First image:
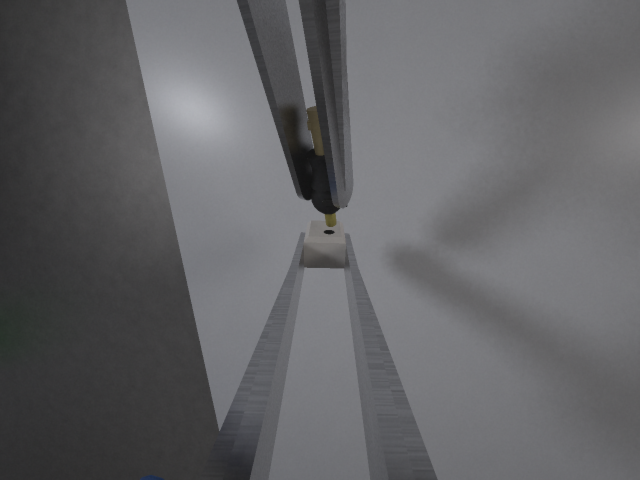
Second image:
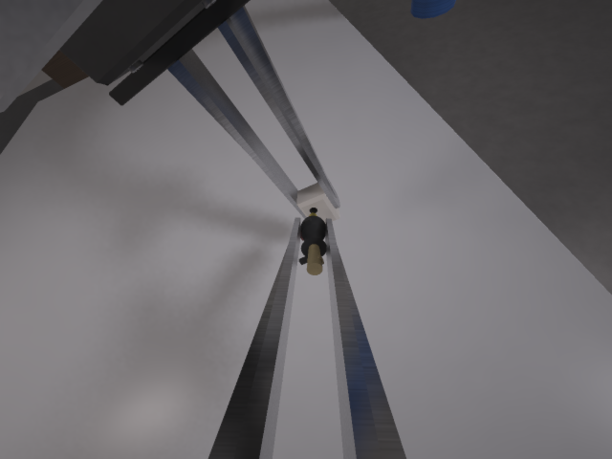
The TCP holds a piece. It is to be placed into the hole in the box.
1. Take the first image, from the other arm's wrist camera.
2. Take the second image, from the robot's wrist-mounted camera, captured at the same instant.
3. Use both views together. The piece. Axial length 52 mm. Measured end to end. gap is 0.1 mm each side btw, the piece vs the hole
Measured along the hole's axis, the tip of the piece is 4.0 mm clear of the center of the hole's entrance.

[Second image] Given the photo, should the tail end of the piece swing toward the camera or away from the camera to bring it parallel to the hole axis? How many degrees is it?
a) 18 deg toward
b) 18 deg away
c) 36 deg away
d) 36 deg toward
b
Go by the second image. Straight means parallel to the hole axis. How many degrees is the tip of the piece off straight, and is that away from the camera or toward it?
18°, away from the camera
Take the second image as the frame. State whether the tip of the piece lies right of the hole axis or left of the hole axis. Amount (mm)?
0 mm
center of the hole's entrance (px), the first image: (329, 232)
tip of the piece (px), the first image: (331, 223)
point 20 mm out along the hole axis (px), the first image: (330, 192)
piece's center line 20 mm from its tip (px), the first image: (326, 187)
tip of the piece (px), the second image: (313, 216)
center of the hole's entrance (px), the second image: (313, 210)
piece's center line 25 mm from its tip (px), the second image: (313, 237)
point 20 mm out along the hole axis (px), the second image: (314, 233)
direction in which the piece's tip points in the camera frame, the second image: [-0.01, -0.50, 0.86]
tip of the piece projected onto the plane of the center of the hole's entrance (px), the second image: (312, 212)
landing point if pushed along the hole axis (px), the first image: (331, 231)
